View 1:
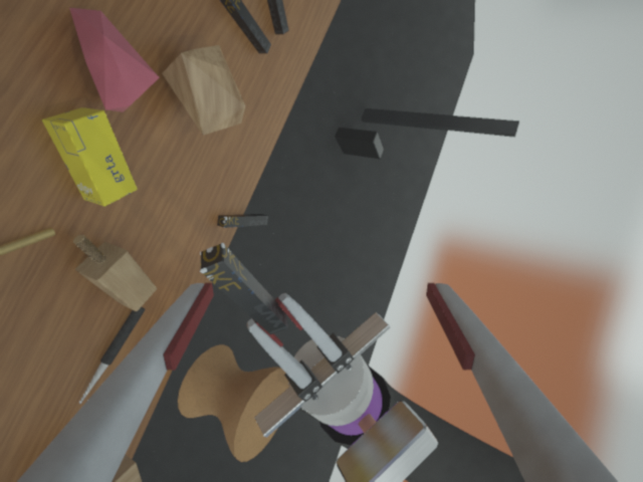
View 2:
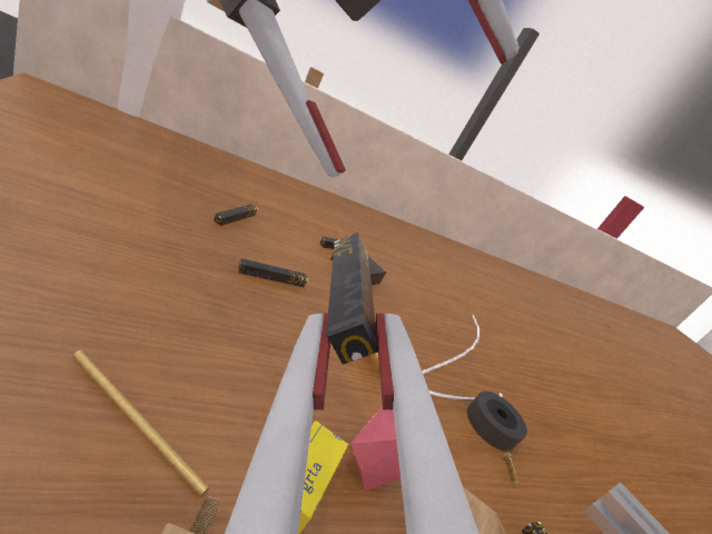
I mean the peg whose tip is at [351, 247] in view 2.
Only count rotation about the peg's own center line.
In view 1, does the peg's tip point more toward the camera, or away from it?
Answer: toward
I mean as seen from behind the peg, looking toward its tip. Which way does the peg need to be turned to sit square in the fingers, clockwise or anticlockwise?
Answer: clockwise
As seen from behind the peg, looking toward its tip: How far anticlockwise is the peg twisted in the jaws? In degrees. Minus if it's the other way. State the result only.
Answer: 23
